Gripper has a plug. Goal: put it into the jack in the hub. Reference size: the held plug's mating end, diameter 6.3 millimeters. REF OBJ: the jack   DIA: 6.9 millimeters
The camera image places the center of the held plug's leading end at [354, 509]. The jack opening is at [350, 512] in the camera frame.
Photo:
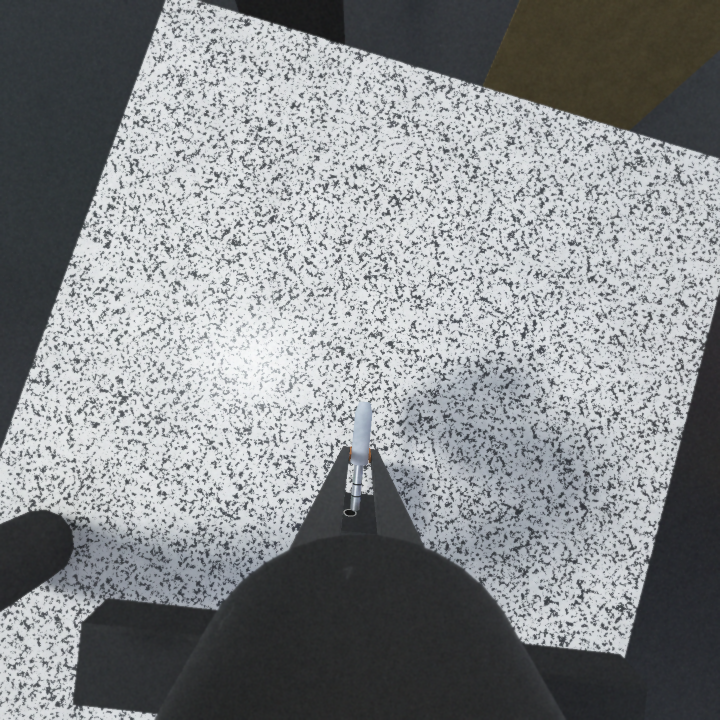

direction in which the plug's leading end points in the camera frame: [-0.10, 0.99, -0.10]
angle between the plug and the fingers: 95 deg
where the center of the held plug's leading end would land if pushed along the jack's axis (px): [354, 513]
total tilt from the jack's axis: 3 deg
